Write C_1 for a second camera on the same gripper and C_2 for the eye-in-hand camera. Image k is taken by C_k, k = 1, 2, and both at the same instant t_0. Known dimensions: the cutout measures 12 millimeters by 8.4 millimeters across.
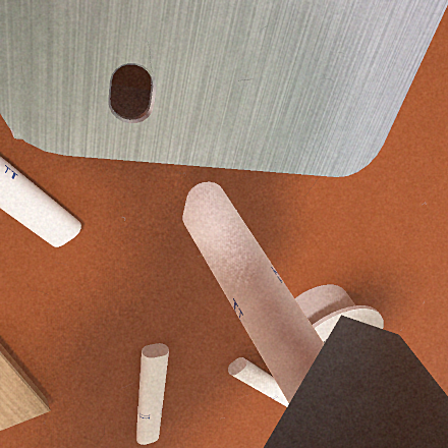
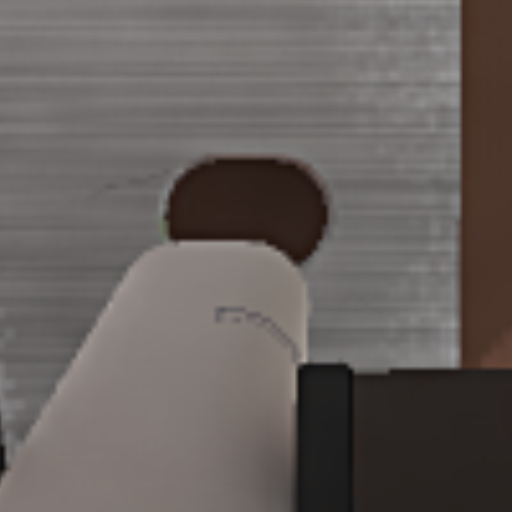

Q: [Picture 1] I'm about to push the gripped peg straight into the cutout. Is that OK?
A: Yes. It's lined up and straight, so slide it straight in.

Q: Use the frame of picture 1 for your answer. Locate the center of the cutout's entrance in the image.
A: [132, 94]

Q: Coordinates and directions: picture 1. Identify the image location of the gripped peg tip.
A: [203, 207]

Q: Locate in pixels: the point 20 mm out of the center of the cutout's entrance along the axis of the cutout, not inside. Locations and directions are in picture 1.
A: [165, 147]

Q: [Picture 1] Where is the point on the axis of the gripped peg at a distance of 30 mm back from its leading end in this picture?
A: [276, 324]

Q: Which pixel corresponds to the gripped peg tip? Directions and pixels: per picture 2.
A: [214, 303]

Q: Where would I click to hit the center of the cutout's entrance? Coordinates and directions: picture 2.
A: [246, 217]

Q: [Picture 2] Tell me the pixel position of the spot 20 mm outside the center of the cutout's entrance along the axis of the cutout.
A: [234, 255]

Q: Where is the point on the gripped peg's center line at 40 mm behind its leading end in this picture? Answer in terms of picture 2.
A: [160, 474]

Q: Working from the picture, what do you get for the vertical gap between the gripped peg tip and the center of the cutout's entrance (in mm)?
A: 39.4 mm

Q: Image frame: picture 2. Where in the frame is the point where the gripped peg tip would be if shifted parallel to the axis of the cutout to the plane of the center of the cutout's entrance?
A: [241, 217]

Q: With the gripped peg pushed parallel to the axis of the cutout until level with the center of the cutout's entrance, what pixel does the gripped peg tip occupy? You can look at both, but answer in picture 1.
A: [132, 93]
